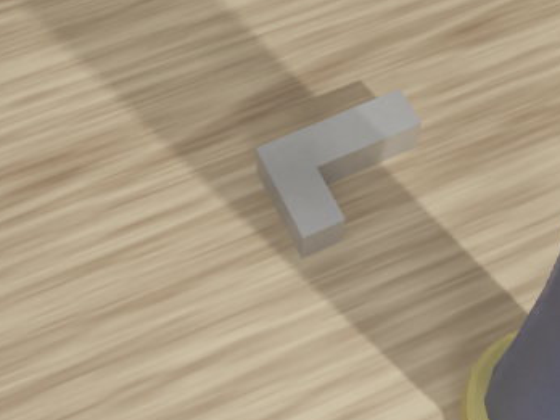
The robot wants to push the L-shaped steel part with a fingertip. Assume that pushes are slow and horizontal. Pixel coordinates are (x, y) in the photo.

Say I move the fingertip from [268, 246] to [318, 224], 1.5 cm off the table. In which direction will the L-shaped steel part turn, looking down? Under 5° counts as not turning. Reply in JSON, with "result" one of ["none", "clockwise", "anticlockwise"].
{"result": "anticlockwise"}
